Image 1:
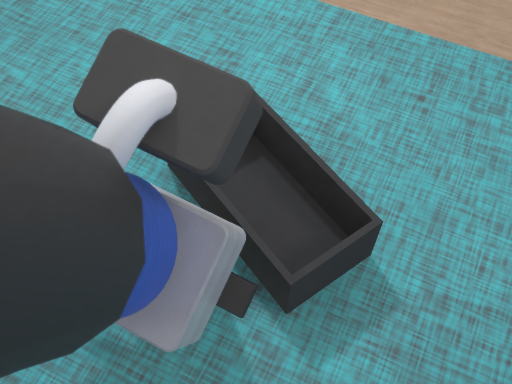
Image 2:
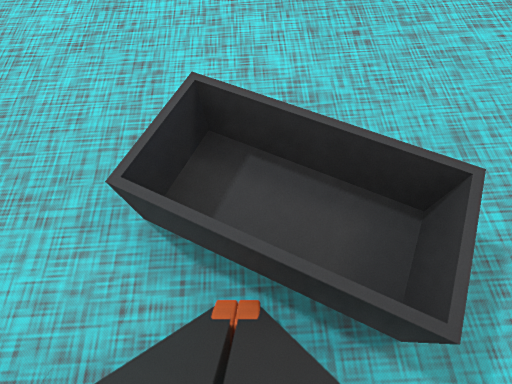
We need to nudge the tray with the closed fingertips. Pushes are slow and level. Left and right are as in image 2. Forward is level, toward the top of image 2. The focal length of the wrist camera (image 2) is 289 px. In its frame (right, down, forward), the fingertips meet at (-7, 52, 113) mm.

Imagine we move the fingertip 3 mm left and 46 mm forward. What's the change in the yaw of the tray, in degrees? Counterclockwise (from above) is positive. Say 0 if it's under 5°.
-23
